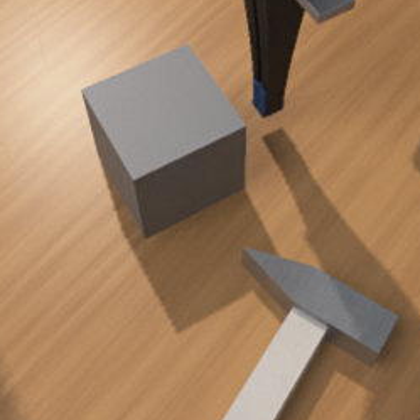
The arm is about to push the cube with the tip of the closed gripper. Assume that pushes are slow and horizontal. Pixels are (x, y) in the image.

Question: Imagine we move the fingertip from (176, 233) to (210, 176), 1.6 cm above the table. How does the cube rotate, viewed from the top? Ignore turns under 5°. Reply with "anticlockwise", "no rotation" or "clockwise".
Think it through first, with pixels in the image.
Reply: In the image, it goes mostly up.
The center of mass is at (166, 141). Projected to the push's height, it's at (168, 155).
The push's line passes right of the center of mass.
Pushing up, right of the center of mass, turns it counterclockwise.
Answer: anticlockwise
